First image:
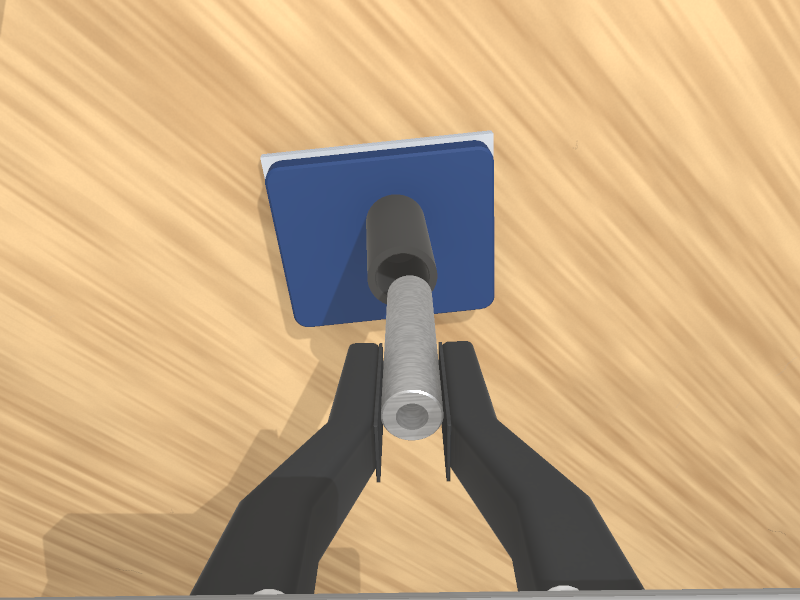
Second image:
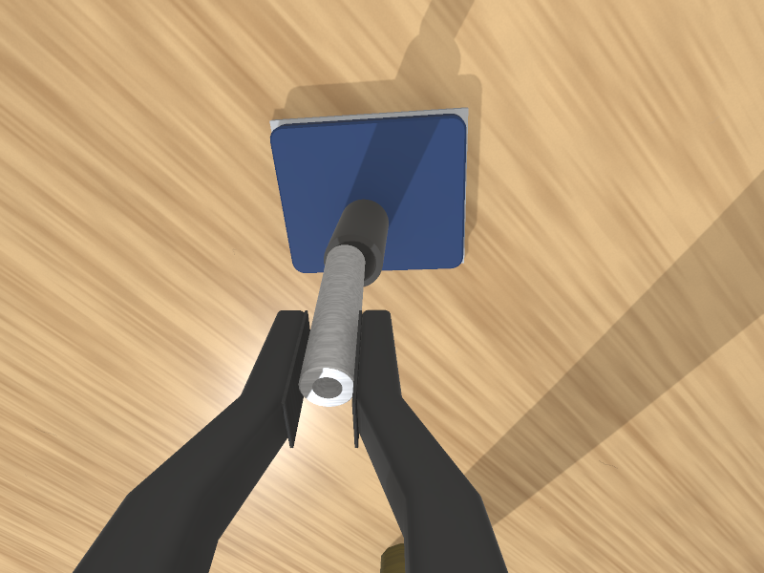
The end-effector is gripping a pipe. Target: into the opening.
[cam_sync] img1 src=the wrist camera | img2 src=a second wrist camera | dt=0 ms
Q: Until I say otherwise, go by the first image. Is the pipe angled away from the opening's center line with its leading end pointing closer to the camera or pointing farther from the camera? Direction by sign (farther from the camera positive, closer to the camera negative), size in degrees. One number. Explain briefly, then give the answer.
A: Leading end at (409, 295)
50 mm back along its center line: (411, 390)
If it were straight, that would be at (424, 404)
The difference has a component of 14.7 px closer to the camera
At about 3.27 px/mm, that's 14.7 / 3.27 = 4.5 mm
Its tail end leans asin(4.5 / 50) = 5° that way, so its leading end points farther from the camera
Answer: 5
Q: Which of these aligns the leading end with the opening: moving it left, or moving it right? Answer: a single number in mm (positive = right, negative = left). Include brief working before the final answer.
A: Leading end at (409, 295), opening at (402, 277)
Gap along the axis ≈ 6.3 mm
Pushed straight in, it lands at (408, 285)
Its miss has a component of 4.6 px right
Scale that way ≈ 3.17 px/mm
Offset = 4.6 / 3.17 = 1.5 mm
Answer: -1.5
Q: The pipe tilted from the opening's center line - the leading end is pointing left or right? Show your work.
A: Leading end at (409, 295)
50 mm back along its center line: (411, 390)
If it were straight, that would be at (424, 404)
The difference has a component of 11.4 px left
At about 4.28 px/mm, that's 11.4 / 4.28 = 2.7 mm
Its tail end leans asin(2.7 / 50) = 3° that way, so its leading end points right
Answer: Right
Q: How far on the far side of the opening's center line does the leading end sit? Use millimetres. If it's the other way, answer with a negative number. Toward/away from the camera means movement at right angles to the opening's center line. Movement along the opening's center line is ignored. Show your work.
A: The first image: leading end at (409, 295), opening at (402, 277)
The second image: leading end at (345, 262), opening at (353, 262)
Let g be the gap along the axis, d the offset away from the first image's camera, and s the offset to the right in the first image
s ≈ 1.5 mm
In the first image it looks 5.8 mm out along the axis: 0.49 g + 0.87 d - 0.01 s = 5.8
In the second image it looks 0.7 mm out along the axis: 0.44 g - 0.83 d + 0.34 s = 0.7
Solving: g = 6.3 mm, d = 3.1 mm
Answer: 3.1
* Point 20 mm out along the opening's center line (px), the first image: (406, 311)
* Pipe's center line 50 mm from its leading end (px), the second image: (331, 359)
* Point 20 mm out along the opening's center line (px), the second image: (345, 288)
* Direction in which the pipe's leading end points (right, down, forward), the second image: [0.00, -0.55, 0.84]
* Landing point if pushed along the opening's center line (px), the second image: (348, 254)
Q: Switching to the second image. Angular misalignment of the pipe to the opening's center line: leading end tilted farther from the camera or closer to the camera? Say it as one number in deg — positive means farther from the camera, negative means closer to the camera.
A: -4
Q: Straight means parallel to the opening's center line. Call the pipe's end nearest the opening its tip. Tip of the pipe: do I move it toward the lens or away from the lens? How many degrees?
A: Away from the lens, 4°
